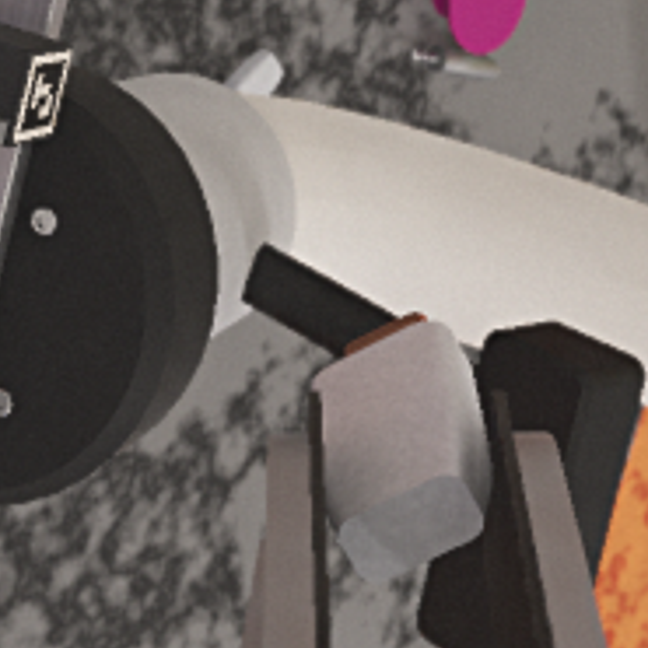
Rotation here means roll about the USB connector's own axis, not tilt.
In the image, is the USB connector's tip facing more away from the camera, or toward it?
away

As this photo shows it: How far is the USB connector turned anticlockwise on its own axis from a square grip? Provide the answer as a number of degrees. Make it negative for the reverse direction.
28
